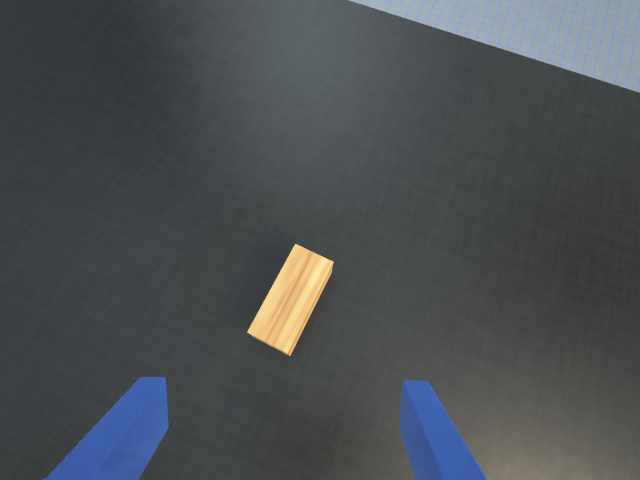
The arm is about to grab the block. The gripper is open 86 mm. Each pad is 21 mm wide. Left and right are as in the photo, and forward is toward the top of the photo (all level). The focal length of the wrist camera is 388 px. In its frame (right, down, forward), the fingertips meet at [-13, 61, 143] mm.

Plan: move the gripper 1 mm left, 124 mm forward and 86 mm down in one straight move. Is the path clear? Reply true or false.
true
